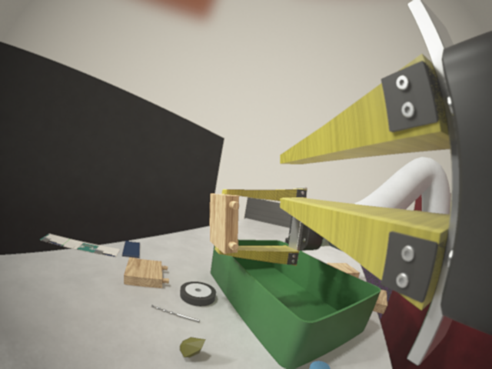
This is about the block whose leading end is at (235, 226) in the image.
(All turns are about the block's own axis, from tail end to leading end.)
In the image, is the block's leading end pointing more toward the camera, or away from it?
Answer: Toward
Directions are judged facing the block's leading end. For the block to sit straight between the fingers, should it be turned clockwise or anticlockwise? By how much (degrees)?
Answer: Clockwise, 6°
